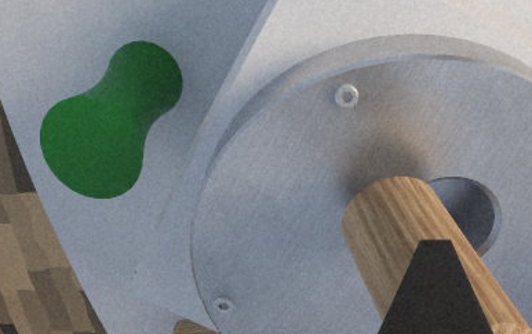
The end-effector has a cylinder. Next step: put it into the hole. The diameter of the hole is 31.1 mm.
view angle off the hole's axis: 34 degrees
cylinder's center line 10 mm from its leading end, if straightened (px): (392, 231)
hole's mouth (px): (447, 225)
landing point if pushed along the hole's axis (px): (384, 196)

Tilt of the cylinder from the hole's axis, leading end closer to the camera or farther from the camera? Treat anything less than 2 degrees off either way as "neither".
closer
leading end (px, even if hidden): (388, 213)
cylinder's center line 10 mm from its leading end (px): (400, 235)
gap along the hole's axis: 10 mm
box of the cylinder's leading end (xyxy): [346, 178, 428, 245]
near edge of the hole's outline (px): (436, 184)

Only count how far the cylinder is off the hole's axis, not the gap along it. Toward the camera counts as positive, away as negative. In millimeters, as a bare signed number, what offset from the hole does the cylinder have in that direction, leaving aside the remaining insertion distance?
16

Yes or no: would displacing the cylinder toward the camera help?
No

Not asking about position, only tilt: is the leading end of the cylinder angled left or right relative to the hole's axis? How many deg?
11 degrees left
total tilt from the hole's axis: 16 degrees
